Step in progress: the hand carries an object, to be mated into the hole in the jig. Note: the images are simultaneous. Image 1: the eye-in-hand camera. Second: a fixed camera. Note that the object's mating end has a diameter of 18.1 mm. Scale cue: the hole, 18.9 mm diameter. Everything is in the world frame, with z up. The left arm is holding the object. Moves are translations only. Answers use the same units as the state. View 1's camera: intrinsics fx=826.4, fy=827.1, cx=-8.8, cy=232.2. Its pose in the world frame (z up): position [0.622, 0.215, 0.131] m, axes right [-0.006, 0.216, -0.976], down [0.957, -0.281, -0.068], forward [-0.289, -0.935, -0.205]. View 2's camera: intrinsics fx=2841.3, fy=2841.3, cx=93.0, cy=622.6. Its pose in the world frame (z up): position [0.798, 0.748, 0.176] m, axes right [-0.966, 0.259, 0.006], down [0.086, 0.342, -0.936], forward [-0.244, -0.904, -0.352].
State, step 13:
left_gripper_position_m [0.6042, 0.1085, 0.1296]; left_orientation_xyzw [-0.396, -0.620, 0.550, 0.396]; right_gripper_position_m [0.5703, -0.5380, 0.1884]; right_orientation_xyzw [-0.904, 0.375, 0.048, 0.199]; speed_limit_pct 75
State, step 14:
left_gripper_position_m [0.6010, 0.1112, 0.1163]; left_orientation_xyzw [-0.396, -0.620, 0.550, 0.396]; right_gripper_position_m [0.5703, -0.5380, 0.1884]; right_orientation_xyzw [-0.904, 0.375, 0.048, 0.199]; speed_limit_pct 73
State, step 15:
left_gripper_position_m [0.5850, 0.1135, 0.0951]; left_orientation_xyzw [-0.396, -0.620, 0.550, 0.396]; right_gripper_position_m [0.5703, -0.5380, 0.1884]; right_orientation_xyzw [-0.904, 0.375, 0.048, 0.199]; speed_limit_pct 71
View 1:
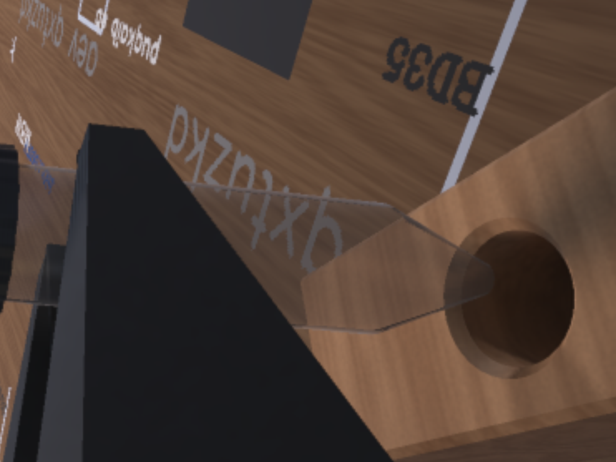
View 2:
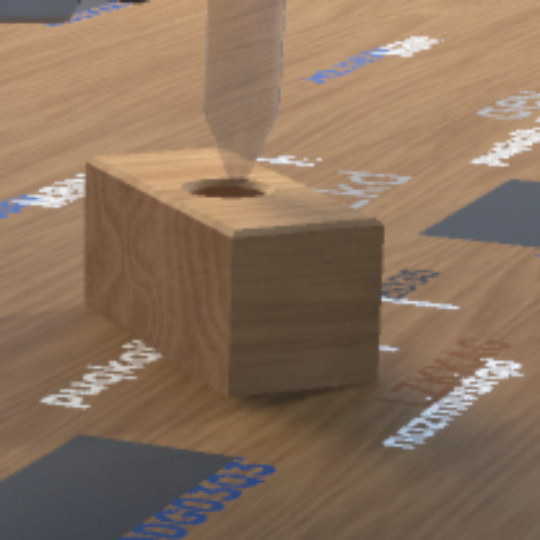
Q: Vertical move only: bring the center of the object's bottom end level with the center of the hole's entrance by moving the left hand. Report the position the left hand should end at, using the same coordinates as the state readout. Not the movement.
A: [0.5850, 0.1135, 0.0933]
